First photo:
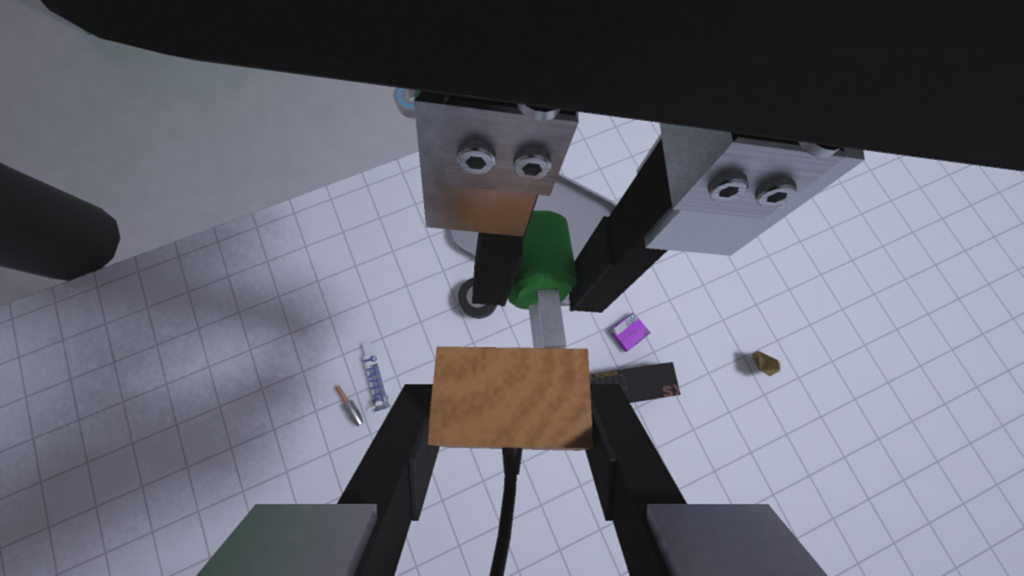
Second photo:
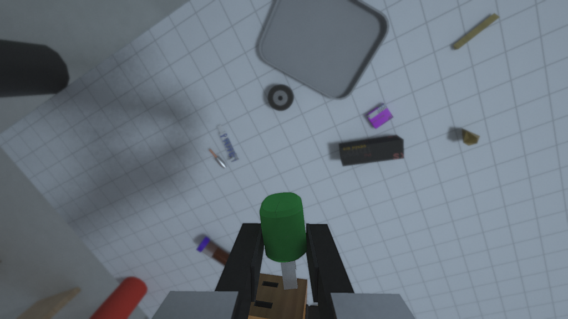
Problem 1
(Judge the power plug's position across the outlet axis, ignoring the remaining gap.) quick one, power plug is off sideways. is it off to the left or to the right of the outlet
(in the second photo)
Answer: to the right
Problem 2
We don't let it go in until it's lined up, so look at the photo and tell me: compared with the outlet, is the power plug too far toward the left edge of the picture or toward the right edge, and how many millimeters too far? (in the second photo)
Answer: Toward the right edge, 11 mm
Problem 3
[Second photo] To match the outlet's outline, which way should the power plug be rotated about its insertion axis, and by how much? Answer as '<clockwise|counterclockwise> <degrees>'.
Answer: clockwise 10
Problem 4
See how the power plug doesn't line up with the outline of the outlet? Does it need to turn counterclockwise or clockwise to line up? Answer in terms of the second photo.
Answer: clockwise
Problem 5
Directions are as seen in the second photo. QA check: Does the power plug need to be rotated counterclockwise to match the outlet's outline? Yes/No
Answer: No
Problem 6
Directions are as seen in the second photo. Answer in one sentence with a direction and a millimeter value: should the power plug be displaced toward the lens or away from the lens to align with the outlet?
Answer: It should be displaced 5 mm toward the lens.
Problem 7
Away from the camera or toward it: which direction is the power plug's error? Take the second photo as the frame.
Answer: Away from the camera.
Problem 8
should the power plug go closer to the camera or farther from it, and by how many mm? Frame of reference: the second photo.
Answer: closer to the camera, 5 mm
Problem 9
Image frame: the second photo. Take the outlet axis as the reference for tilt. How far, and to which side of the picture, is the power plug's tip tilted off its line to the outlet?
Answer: 7° to the right
